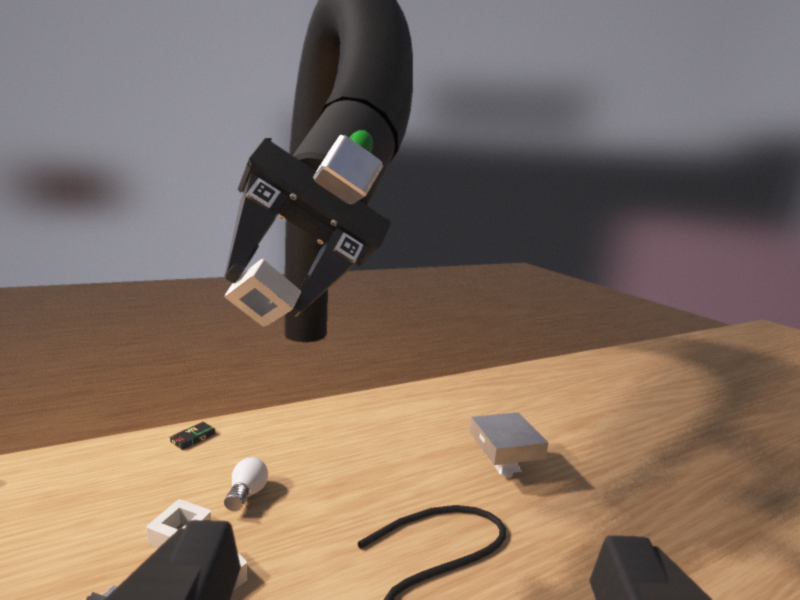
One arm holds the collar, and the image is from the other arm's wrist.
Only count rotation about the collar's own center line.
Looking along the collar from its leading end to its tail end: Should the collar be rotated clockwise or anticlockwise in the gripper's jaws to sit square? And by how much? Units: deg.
Anticlockwise, 15 degrees
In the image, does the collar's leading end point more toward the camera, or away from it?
Toward
